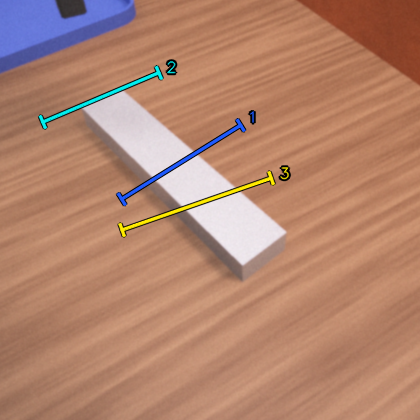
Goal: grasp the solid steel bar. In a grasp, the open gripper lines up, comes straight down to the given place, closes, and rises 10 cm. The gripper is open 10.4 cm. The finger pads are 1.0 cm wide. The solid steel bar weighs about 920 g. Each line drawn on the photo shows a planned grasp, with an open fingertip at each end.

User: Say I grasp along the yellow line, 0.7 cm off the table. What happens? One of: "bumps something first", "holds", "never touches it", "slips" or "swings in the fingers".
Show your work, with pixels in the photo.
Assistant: Open fingertips: [122, 229] and [271, 178]
Way in: clear.
The fingers overlap it by 1.1 cm from their tips.
Width at the pads: 3.8 cm
Once gripped, the pads press on it about 15° from head-on.
Weight: about 920 g
Center of mass: [172, 171], 3.4 cm horizontally from the middle of where it's gripped
That's more twist than the pads can resist.
Answer: swings in the fingers
